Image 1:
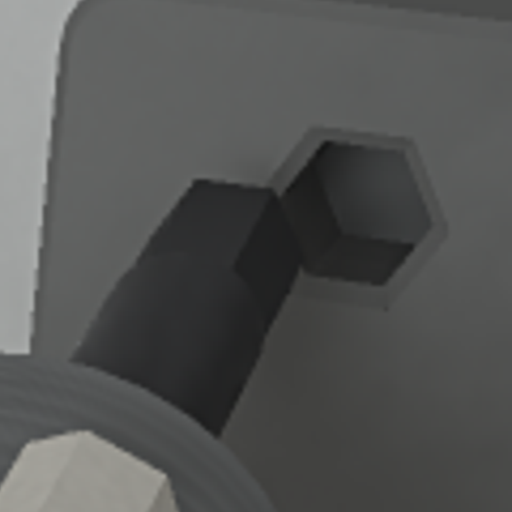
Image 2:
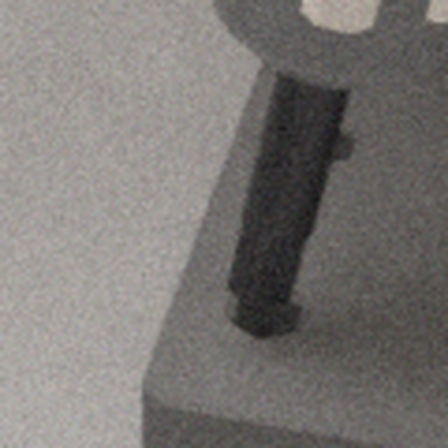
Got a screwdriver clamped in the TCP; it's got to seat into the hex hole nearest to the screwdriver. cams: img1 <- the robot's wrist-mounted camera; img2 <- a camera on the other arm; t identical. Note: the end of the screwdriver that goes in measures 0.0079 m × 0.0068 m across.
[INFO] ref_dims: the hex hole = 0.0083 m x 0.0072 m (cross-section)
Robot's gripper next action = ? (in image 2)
Swing the screwdriver's rear end 9° left, pivoting on its tip. Shift the screwdriver 0.8 mm right and 4.4 mm to the far side. Then guide it straight in.
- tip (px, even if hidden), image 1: (230, 242)
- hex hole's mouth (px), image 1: (349, 218)
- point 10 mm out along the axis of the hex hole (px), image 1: (303, 269)
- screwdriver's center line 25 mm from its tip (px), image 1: (104, 471)
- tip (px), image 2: (260, 289)
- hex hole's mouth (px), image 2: (267, 308)
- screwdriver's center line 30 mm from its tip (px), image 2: (315, 72)
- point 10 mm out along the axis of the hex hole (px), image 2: (269, 241)
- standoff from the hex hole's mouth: 7.0 mm
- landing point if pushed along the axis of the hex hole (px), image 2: (259, 336)
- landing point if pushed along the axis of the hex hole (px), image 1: (264, 208)
